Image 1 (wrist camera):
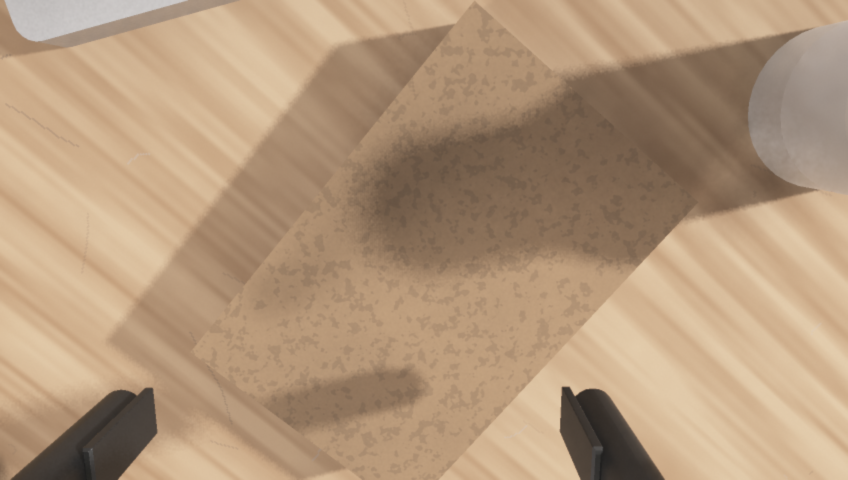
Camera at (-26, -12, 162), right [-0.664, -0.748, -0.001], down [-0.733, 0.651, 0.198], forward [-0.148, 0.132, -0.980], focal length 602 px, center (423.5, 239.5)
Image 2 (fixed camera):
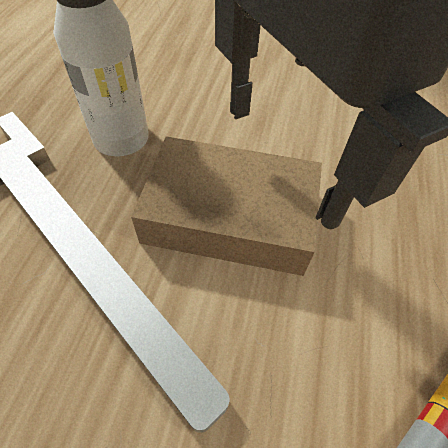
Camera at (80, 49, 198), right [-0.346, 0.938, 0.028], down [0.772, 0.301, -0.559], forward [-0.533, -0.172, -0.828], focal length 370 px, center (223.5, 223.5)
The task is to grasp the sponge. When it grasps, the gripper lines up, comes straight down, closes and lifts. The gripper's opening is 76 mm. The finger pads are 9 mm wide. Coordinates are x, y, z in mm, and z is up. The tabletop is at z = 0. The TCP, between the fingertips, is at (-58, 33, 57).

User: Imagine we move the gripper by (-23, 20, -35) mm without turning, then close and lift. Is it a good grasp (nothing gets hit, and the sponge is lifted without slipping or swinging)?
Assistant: No

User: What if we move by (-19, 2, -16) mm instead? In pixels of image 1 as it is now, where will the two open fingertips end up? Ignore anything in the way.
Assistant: (242, 440) and (590, 439)

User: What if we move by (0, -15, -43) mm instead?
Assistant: (271, 292) and (570, 291)
